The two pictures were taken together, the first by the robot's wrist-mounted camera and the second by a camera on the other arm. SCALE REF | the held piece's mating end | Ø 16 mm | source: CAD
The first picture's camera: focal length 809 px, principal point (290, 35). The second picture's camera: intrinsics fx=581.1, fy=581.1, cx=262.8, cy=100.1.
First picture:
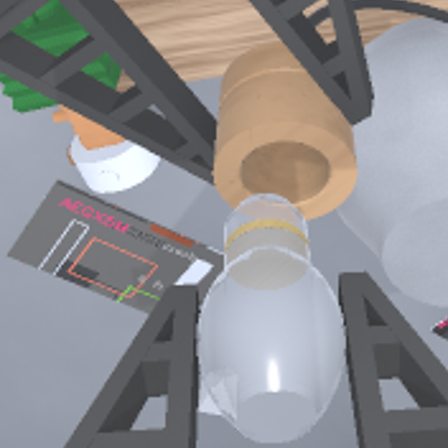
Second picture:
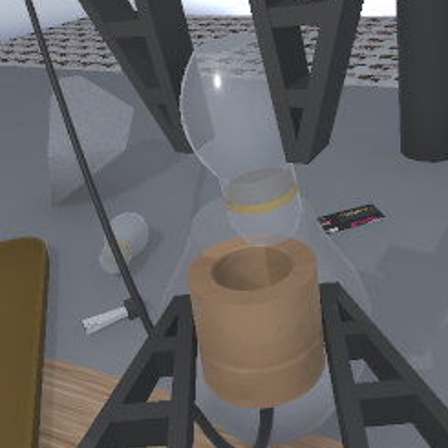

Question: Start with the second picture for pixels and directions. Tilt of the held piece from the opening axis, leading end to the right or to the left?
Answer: Right
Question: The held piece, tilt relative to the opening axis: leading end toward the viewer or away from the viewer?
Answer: Away
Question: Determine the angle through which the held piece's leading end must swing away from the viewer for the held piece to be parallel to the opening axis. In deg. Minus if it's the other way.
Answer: -3
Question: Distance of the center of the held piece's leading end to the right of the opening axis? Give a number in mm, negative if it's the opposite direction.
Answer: 5.0
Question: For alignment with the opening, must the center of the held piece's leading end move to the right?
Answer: No
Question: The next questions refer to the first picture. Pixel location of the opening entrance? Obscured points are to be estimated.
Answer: (285, 175)
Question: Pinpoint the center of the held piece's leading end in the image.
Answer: (265, 216)
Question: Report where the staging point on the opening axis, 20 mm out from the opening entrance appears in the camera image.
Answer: (286, 255)
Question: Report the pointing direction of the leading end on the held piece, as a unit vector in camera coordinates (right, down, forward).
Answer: [-0.06, -0.50, 0.87]
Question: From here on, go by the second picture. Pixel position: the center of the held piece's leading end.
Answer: (270, 230)
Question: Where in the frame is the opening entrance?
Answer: (252, 265)
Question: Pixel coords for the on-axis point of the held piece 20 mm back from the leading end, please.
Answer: (250, 150)
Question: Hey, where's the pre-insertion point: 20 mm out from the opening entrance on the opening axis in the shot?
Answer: (241, 184)
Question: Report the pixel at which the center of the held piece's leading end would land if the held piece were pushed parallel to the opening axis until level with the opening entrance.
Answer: (274, 263)
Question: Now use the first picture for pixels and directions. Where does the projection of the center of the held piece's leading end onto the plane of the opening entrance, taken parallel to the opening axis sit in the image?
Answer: (265, 185)
